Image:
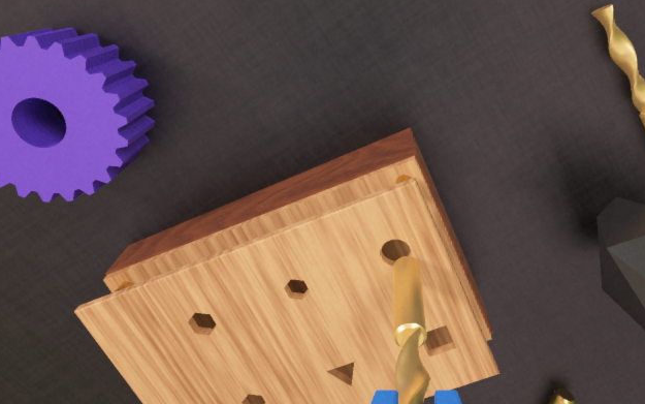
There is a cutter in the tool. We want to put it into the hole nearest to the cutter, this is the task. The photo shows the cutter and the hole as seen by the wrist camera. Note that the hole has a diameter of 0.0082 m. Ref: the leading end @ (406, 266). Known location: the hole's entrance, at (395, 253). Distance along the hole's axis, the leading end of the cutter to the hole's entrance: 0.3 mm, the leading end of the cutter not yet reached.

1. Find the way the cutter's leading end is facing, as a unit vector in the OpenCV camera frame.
[-0.04, -0.40, 0.91]
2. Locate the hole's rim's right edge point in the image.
(410, 253)
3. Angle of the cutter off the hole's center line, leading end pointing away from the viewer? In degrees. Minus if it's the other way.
-1
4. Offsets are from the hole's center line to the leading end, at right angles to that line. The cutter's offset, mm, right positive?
3.1 mm
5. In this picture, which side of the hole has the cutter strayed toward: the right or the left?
It has strayed toward the right.
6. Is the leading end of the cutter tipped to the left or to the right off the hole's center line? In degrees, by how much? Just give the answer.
Left, 2 degrees
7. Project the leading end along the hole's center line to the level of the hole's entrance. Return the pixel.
(406, 266)
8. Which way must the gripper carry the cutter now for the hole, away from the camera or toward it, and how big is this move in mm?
Toward the camera, 3.9 mm.
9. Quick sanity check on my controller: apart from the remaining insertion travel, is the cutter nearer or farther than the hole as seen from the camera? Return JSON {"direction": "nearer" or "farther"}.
{"direction": "farther"}
